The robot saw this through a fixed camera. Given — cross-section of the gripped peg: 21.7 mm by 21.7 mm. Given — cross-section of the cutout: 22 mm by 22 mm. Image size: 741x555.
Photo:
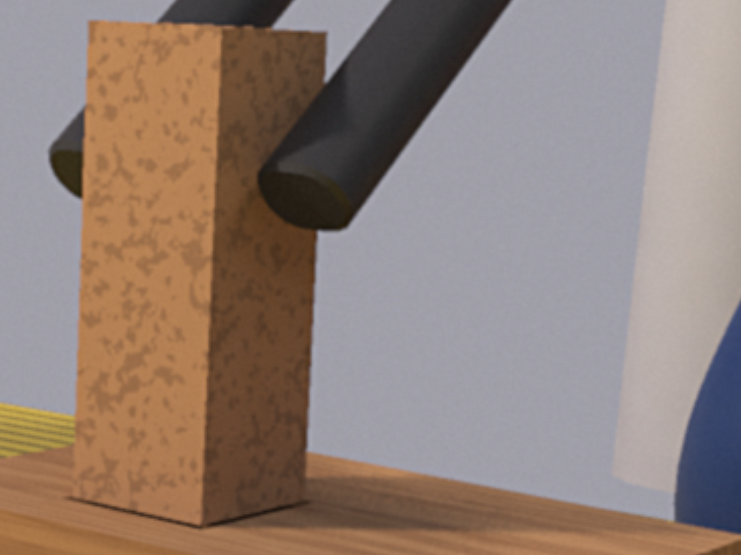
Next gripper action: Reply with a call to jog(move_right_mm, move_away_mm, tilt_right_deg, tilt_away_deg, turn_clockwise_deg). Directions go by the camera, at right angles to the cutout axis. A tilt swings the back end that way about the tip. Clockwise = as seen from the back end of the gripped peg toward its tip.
jog(0.0, 0.0, 0, 0, 0)
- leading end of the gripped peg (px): [189, 498]
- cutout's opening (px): [189, 500]
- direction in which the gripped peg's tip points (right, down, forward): [-0.05, 0.99, 0.14]
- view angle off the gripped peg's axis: 78 degrees
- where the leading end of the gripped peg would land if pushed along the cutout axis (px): [189, 500]
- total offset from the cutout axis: 0.0 mm
